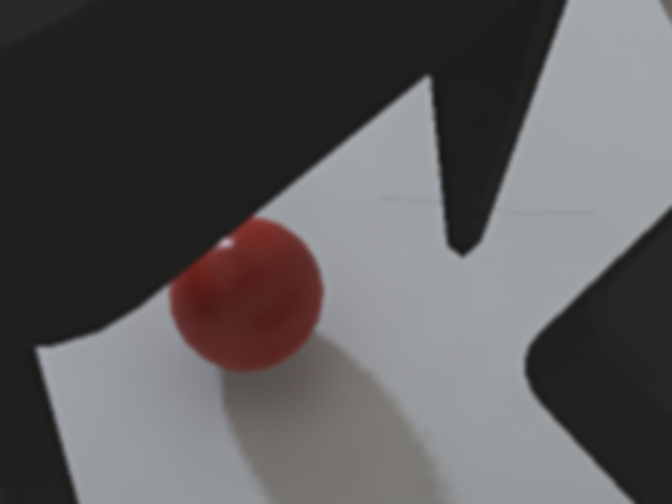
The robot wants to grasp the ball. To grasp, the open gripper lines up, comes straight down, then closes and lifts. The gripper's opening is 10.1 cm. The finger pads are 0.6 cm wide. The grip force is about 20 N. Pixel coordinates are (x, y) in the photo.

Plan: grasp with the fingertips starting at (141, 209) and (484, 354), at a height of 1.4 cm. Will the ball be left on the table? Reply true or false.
true
